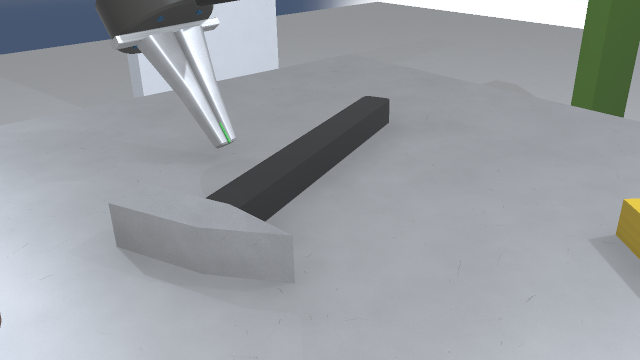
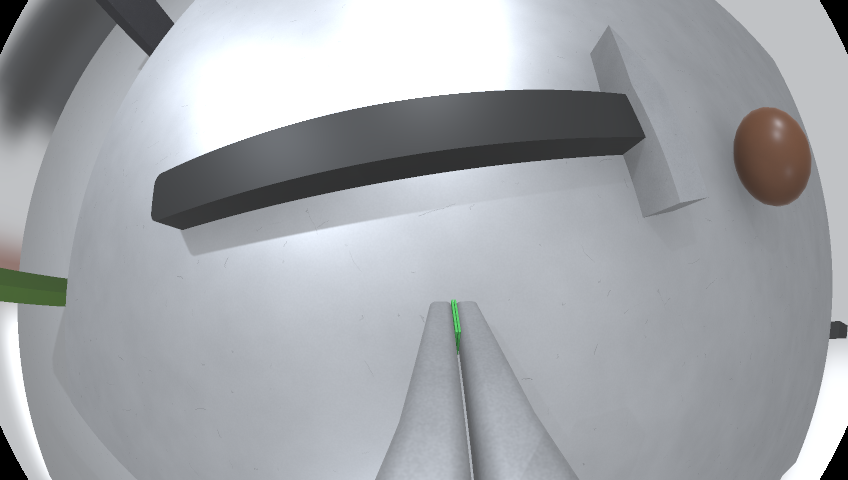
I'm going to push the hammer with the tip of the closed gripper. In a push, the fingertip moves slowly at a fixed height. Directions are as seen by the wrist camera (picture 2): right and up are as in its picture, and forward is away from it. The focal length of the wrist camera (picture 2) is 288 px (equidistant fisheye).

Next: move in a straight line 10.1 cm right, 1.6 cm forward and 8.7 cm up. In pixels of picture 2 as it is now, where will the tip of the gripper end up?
(639, 117)

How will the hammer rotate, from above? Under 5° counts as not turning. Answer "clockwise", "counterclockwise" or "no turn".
no turn

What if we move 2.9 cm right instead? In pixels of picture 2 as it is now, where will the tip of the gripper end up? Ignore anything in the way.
(534, 307)

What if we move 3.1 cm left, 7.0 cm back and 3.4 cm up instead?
(222, 143)
